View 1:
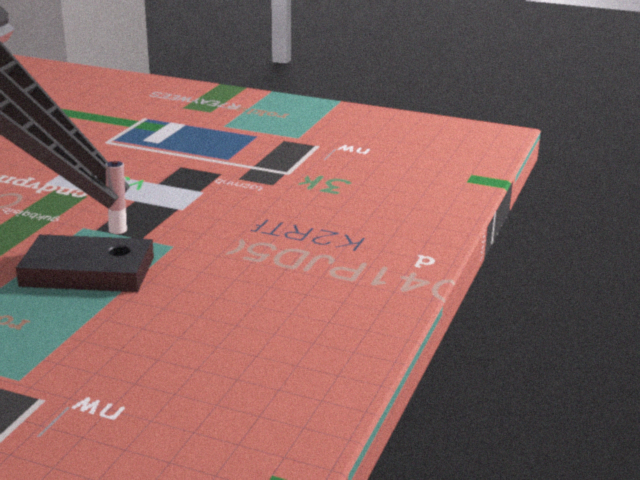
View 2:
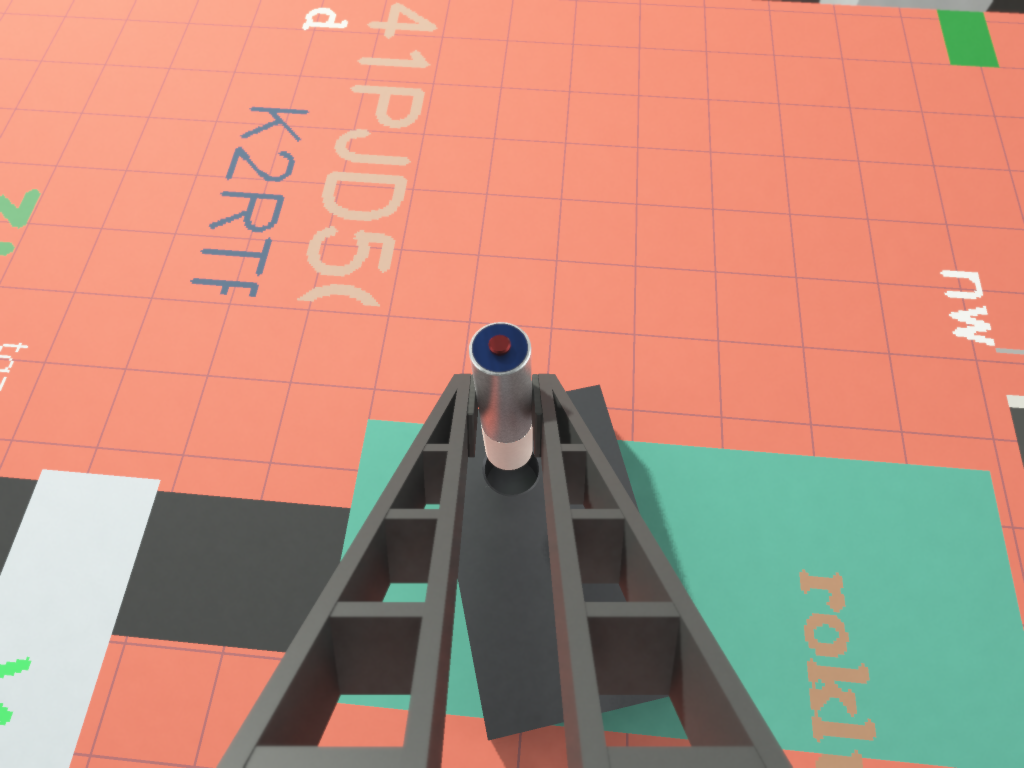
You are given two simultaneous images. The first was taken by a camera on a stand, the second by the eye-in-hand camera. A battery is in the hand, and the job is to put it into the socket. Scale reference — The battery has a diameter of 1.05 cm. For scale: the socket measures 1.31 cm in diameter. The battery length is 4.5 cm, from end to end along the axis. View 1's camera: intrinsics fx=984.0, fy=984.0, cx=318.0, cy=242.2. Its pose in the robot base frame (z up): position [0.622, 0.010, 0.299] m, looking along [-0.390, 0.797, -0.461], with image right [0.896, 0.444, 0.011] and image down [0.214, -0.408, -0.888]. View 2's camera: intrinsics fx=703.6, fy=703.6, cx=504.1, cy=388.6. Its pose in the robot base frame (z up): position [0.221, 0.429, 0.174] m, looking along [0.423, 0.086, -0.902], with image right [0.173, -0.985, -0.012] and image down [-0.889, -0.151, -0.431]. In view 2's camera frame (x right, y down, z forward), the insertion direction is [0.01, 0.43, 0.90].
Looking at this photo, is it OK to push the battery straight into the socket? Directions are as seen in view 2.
Yes. It's lined up and straight, so slide it straight in.

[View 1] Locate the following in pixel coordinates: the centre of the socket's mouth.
(119, 250)

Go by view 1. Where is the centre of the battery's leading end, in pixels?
(117, 230)

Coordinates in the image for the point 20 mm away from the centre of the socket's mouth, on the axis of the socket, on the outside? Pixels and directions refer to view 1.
(116, 221)

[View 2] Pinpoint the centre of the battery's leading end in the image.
(509, 448)

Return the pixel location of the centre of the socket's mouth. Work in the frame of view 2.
(511, 467)

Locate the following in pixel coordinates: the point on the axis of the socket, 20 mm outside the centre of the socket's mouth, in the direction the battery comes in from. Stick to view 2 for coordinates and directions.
(511, 437)

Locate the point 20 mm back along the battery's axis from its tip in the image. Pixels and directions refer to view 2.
(505, 409)

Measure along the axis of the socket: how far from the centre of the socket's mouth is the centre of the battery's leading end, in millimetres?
13.7 mm

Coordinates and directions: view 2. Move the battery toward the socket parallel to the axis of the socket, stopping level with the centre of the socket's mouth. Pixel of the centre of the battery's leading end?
(509, 468)

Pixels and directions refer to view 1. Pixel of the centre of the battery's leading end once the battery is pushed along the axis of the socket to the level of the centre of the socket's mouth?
(119, 250)

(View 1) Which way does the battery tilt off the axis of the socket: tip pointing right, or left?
Left

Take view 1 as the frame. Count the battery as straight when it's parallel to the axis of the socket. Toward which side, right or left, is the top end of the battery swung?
right
